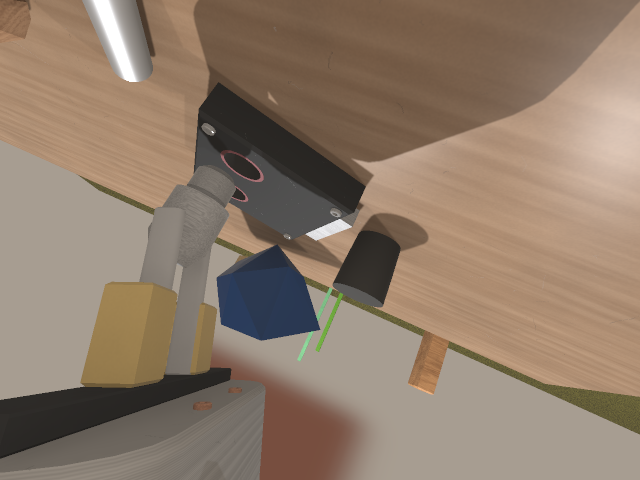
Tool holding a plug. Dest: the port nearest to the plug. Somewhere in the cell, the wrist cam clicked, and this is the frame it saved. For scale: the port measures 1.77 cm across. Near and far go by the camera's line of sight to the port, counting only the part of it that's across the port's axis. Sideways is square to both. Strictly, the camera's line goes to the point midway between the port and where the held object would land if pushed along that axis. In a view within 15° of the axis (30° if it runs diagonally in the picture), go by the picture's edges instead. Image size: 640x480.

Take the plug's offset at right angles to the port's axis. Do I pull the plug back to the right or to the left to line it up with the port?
right
